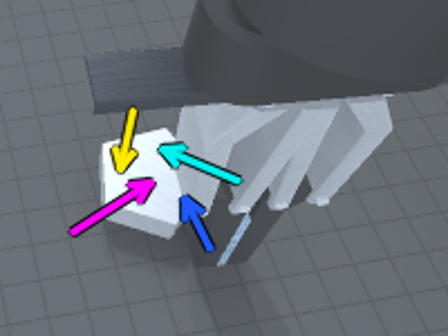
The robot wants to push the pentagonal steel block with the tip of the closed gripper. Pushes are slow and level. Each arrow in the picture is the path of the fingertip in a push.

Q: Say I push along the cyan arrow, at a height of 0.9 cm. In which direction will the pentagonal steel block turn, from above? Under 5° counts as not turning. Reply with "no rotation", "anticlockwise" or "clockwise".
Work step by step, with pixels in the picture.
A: The push goes from [237, 180] to [163, 149].
In the picture, it goes mostly left.
The center of mass is at [149, 181].
The push's line passes above the center of mass.
Pushing left, above the center of mass, turns it counterclockwise.
Answer: anticlockwise
